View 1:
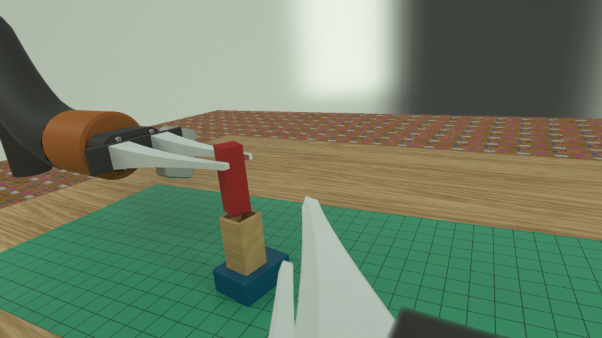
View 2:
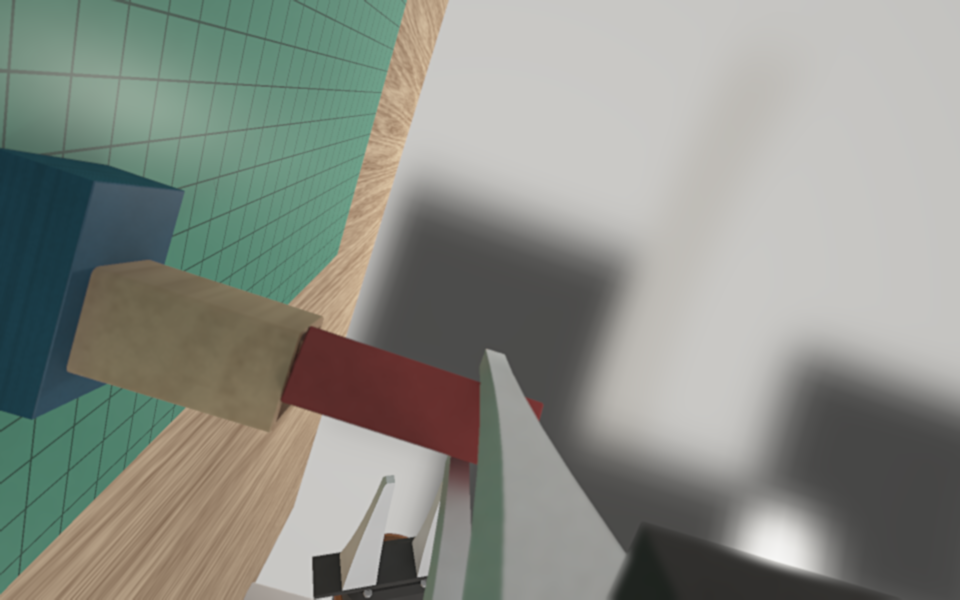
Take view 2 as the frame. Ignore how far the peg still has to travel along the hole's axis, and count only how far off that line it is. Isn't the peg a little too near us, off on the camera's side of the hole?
Yes

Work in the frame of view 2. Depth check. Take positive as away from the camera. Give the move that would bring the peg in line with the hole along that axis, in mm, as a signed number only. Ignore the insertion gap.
+7

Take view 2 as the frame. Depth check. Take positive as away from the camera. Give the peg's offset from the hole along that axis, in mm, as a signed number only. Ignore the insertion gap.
-7

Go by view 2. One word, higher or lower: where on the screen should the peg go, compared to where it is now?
lower

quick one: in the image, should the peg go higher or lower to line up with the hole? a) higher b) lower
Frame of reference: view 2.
b
